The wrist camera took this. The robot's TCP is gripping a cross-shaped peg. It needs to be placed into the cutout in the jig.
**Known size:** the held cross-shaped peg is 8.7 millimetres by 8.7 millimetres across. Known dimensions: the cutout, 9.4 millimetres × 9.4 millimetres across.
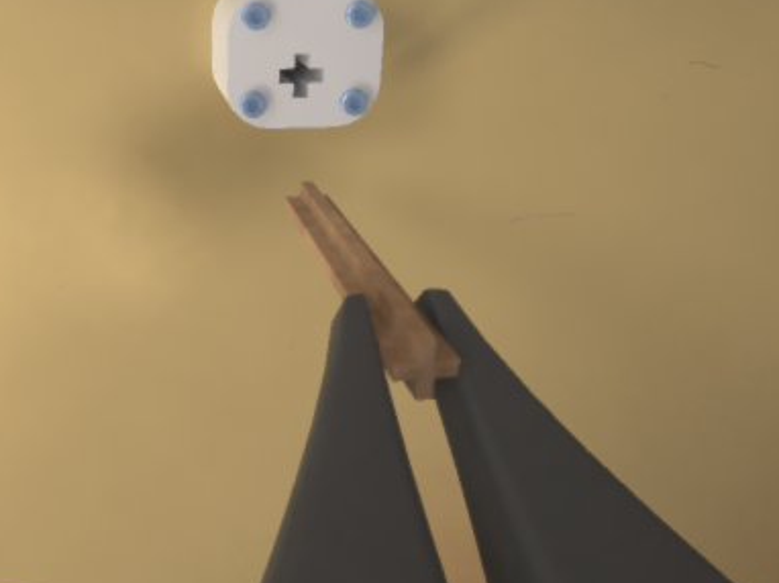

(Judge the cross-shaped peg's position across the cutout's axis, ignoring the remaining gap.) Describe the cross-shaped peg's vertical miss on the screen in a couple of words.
Too far down
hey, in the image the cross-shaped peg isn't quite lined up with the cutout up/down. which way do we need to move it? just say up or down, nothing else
up
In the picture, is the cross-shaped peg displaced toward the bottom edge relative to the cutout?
Yes
